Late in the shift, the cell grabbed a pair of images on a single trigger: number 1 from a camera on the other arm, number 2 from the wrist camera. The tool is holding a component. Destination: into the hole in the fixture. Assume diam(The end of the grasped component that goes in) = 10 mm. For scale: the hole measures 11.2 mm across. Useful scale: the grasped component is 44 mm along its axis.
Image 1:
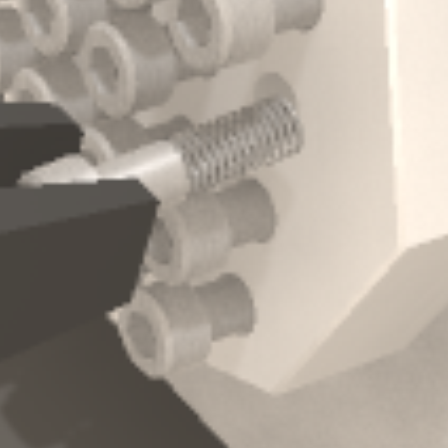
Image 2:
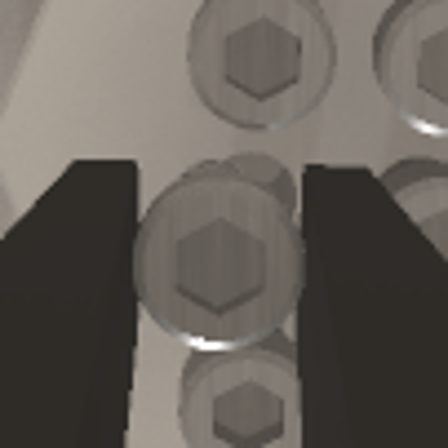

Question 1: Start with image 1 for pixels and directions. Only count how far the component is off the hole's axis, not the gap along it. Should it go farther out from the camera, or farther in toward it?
Farther out from the camera, 3.4 mm.

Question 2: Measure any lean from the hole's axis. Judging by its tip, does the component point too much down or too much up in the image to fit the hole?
up

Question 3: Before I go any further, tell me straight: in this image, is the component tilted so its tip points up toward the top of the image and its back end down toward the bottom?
Yes

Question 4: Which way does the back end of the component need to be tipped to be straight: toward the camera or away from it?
The back end needs to be tipped toward the camera.

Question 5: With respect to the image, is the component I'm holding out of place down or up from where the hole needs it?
down
